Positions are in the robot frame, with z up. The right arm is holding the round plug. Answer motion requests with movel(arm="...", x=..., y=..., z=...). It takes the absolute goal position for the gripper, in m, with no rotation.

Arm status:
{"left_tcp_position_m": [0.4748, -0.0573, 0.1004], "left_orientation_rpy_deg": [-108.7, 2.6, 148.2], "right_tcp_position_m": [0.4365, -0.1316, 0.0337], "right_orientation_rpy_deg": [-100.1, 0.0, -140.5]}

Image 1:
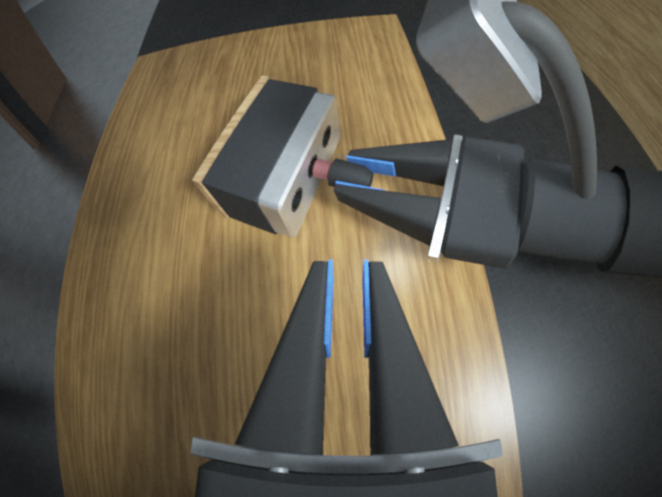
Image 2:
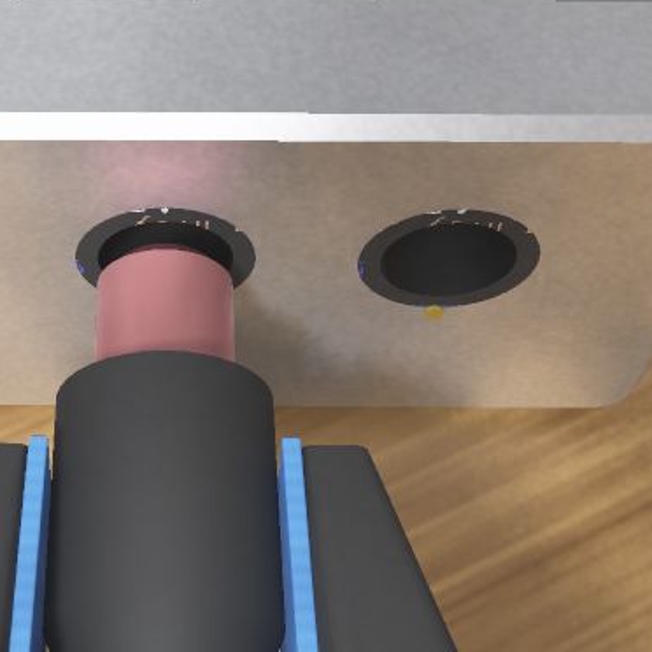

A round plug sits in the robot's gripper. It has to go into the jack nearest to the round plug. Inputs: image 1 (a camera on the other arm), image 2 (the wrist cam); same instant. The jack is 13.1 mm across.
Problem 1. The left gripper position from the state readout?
[0.4748, -0.0573, 0.1004]

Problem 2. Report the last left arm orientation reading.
[-108.7, 2.6, 148.2]
